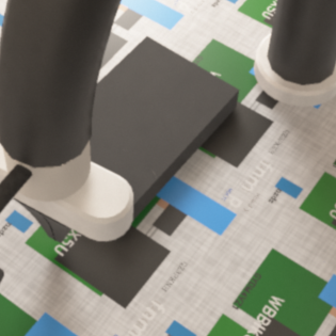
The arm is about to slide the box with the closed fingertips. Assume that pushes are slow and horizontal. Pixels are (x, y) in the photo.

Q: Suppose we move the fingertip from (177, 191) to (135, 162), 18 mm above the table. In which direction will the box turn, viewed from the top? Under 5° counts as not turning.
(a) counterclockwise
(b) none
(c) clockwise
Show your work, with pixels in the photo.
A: In the photo, it goes mostly left.
The center of mass is at (135, 127).
The push's line passes below the center of mass.
Pushing left, below the center of mass, turns it clockwise.
Answer: c
